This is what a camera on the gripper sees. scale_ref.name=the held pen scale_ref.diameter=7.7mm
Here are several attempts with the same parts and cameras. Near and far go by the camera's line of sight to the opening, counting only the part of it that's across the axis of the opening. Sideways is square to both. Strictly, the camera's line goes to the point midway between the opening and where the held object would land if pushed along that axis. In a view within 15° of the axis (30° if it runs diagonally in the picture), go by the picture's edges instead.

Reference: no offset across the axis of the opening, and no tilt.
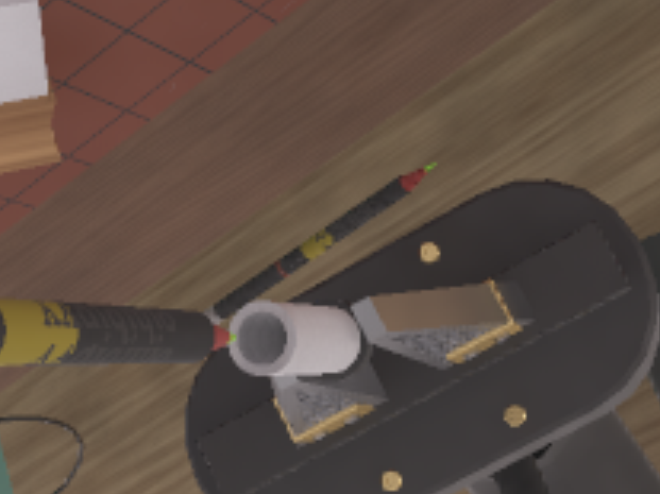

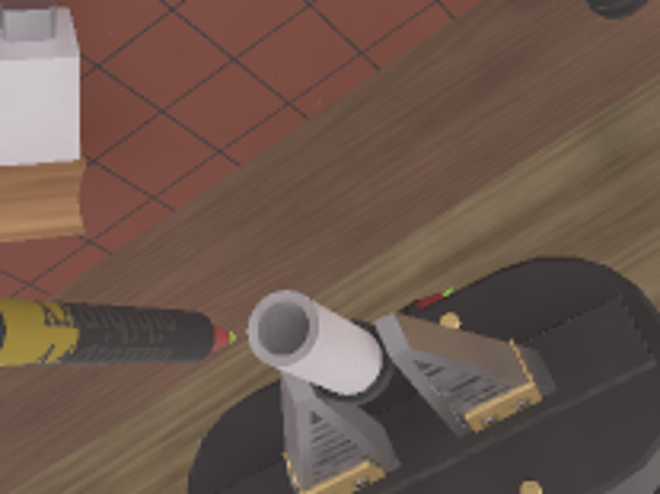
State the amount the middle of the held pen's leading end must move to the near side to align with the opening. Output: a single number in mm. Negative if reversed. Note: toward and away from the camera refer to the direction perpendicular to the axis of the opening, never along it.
4
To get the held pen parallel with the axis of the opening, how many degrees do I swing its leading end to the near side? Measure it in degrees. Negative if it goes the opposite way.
4

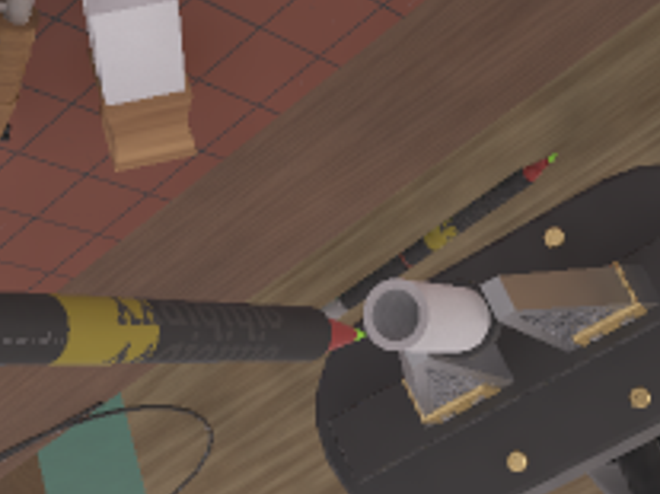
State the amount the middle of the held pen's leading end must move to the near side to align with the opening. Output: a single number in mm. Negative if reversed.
-7
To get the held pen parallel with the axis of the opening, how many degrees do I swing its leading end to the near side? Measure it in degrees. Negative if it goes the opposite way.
-7

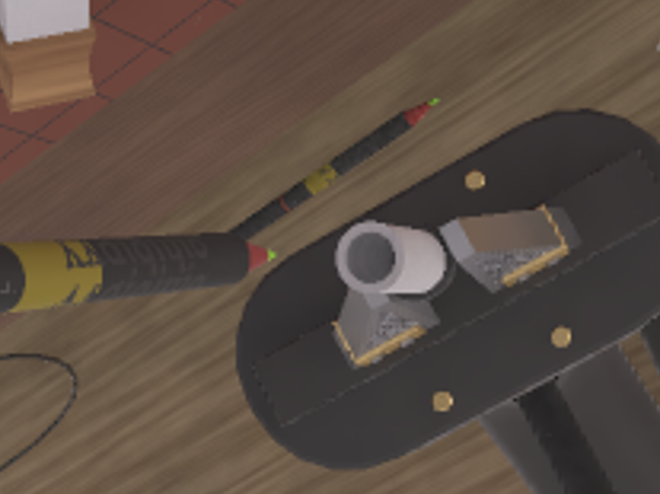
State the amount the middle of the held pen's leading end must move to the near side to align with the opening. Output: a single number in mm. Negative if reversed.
8
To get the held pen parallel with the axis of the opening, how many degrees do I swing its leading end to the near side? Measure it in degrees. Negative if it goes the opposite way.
-7

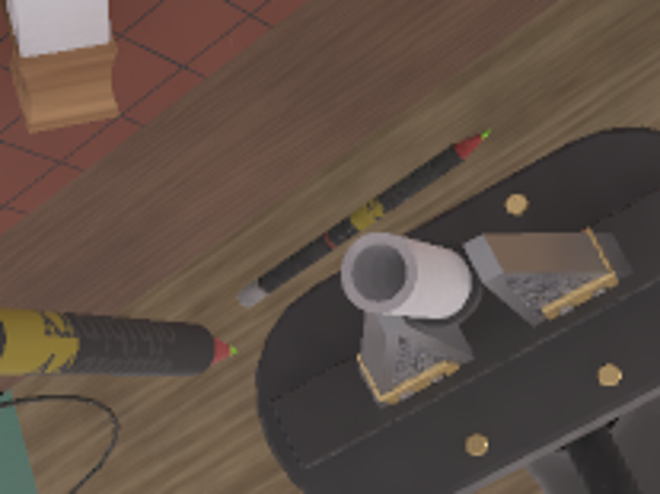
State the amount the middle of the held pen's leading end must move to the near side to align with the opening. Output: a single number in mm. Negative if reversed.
23
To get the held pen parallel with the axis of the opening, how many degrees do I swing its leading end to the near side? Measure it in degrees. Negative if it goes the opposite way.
0

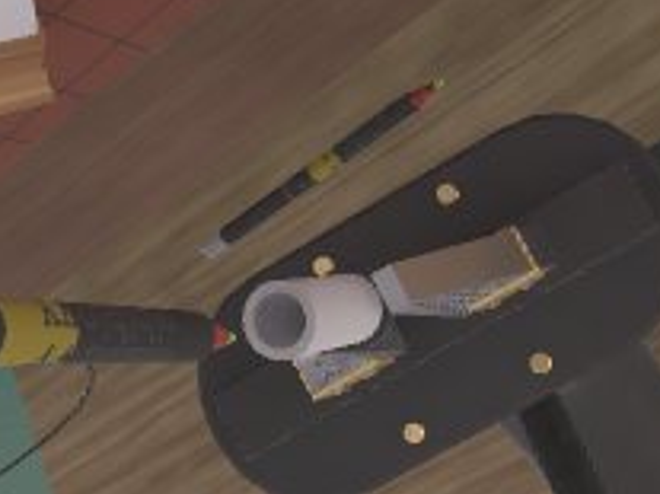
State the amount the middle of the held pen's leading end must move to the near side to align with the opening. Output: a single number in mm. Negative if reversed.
8
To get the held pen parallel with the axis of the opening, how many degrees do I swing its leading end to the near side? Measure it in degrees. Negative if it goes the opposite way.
1

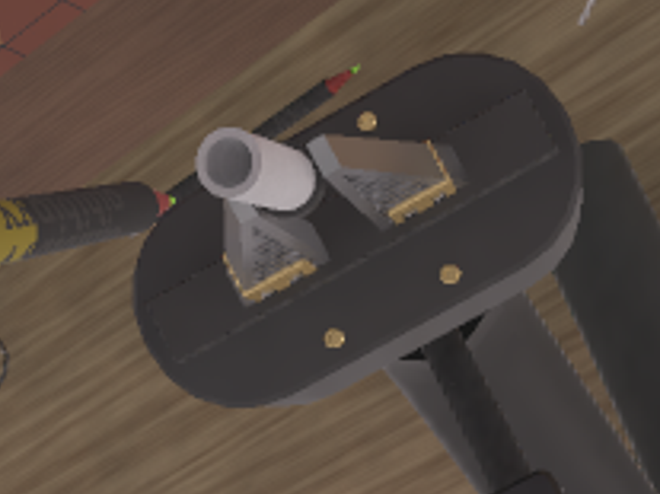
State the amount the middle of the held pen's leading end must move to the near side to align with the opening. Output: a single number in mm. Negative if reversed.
-3
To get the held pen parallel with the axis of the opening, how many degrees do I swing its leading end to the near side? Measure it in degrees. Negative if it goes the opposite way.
3

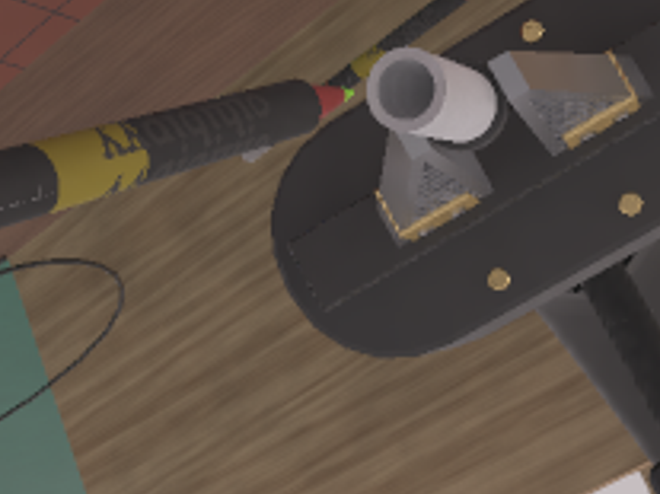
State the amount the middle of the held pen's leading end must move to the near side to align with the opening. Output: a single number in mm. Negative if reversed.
6
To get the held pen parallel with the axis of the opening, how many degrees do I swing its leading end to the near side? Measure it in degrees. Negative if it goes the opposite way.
-8
